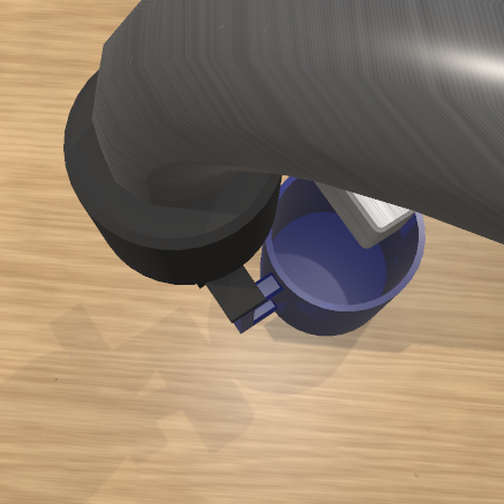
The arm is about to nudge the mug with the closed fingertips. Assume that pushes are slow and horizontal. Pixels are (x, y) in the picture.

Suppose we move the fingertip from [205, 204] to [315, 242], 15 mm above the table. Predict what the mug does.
It slides, and turns clockwise by about 30° (seen from above).
